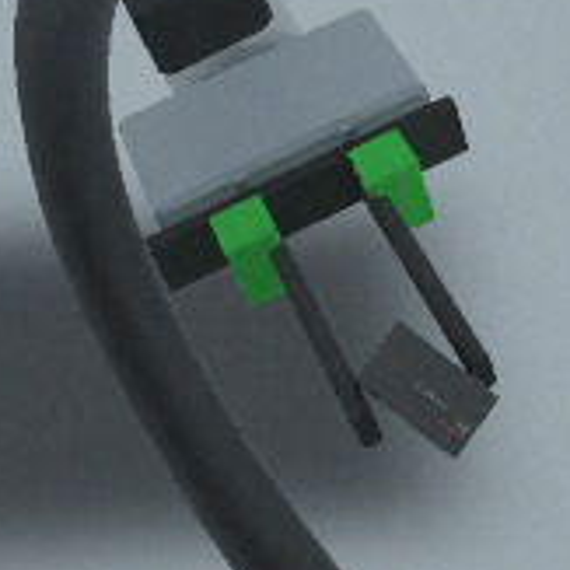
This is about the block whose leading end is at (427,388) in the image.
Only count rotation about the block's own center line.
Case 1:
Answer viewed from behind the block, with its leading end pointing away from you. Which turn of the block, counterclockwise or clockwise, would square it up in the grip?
counterclockwise
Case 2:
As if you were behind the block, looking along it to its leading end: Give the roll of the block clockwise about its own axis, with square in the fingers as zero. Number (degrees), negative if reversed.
27
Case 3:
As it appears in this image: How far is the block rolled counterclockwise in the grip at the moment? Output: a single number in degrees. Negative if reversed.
27
